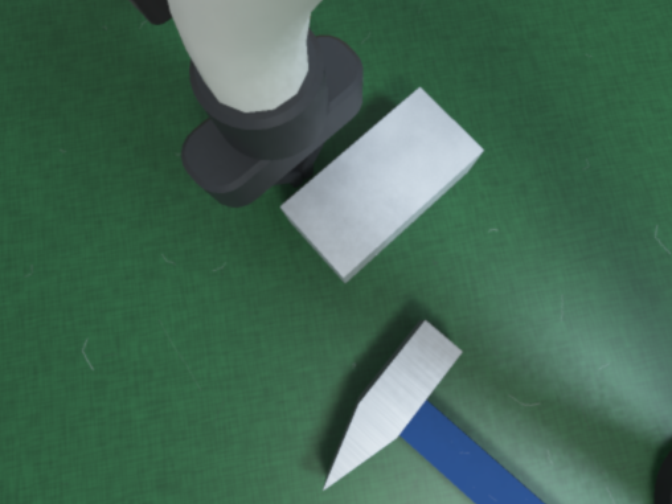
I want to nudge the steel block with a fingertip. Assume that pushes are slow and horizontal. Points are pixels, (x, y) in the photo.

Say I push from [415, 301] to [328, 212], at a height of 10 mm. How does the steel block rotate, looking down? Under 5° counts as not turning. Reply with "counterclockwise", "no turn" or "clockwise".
clockwise
